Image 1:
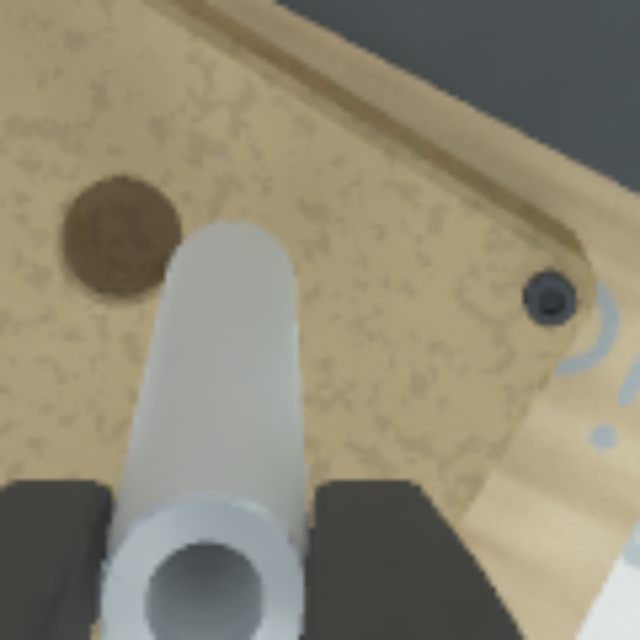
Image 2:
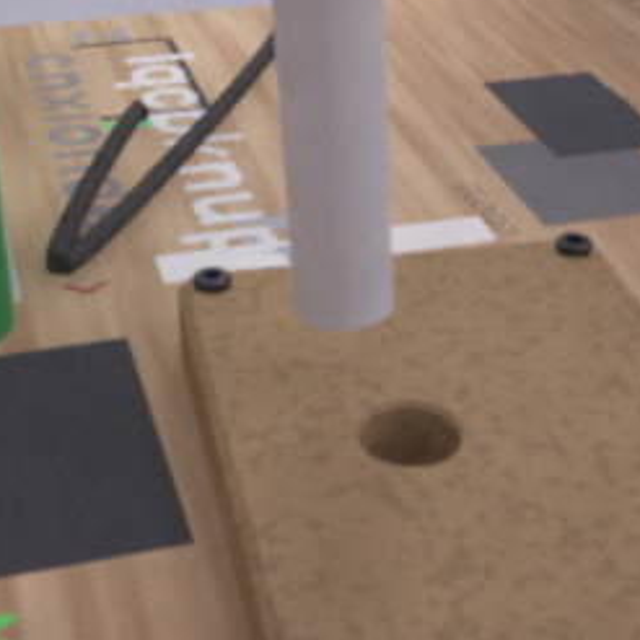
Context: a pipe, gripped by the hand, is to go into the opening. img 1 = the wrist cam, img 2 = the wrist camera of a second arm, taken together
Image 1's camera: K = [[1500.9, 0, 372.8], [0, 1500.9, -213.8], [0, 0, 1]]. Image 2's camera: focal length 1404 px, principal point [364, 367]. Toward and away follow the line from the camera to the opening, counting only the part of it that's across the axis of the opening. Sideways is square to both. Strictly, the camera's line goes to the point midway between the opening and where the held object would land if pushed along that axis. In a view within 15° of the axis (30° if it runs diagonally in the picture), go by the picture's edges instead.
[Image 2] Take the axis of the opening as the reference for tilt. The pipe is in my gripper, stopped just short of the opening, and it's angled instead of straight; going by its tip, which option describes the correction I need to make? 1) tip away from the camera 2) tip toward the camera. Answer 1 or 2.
1
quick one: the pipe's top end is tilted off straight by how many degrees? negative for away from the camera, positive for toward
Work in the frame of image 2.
-2°
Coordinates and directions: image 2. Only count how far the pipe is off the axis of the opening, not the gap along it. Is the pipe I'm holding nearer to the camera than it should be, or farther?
It's farther than it should be.
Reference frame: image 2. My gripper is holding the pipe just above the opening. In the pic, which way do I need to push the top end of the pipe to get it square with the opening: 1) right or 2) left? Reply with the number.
1
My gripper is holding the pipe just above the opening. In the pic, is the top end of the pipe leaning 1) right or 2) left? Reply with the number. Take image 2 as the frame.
2
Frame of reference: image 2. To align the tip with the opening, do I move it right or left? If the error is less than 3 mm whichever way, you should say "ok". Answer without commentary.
right
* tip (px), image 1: [230, 285]
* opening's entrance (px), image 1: [120, 239]
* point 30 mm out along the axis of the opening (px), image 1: [67, 335]
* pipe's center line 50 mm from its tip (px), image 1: [212, 503]
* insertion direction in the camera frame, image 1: [0.00, 0.00, 1.00]
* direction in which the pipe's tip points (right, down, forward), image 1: [-0.07, 0.02, 1.00]
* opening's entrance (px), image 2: [410, 432]
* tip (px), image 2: [343, 306]
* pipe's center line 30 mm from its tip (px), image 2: [332, 96]
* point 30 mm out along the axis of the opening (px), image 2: [420, 236]
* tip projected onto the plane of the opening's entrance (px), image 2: [342, 388]
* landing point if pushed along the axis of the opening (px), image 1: [241, 245]
